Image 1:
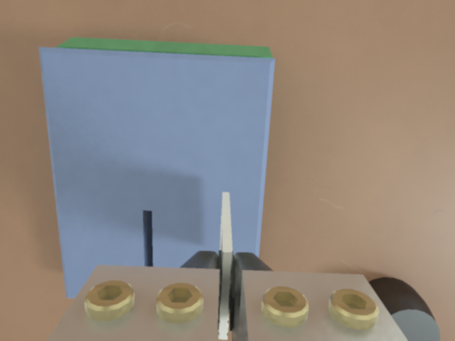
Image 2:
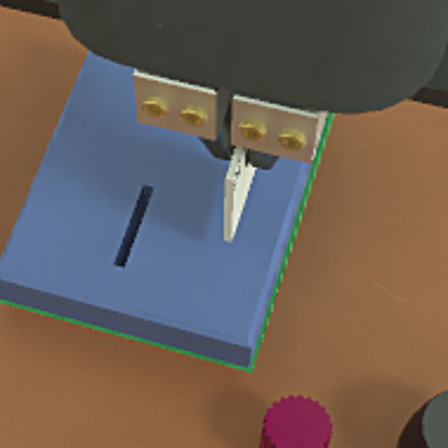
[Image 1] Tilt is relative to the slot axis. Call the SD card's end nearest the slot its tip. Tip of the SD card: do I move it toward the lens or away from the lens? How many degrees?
Away from the lens, 2°
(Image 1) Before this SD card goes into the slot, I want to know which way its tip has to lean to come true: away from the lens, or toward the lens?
Away from the lens
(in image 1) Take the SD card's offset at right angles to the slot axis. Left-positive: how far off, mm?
-22.6 mm
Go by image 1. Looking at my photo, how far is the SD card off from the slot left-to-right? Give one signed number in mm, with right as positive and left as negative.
+22.6 mm
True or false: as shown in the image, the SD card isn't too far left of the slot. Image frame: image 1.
True
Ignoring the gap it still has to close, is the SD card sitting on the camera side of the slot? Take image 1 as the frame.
Yes
